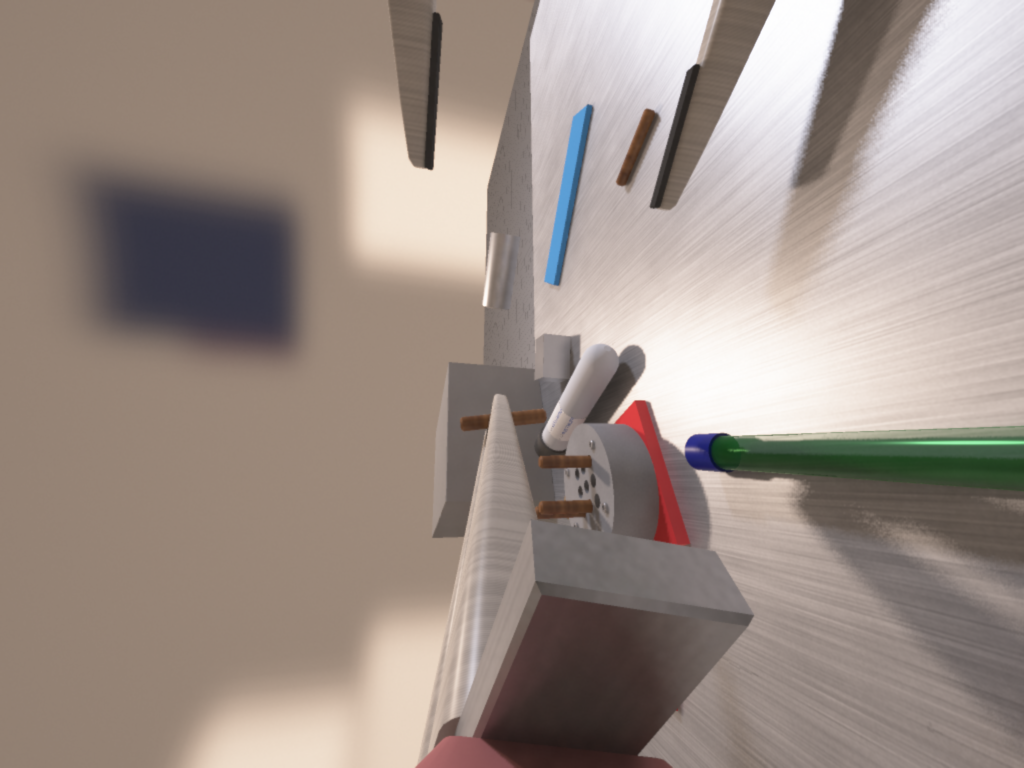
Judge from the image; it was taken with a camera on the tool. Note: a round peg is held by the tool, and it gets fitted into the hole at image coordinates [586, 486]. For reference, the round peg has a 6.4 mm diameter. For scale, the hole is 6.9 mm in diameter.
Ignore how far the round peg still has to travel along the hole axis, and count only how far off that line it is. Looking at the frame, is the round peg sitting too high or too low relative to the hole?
Too high
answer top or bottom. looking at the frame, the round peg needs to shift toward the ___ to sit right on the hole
bottom
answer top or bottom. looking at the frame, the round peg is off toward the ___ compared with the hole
top
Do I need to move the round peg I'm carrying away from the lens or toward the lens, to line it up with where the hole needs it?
I need to move it away from the lens.
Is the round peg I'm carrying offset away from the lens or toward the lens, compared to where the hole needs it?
It's offset toward the lens.
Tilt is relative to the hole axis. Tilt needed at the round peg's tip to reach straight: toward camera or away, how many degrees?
Away, 5°
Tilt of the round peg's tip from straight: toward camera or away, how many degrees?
Toward, 5°
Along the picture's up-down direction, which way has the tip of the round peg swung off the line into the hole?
Upward
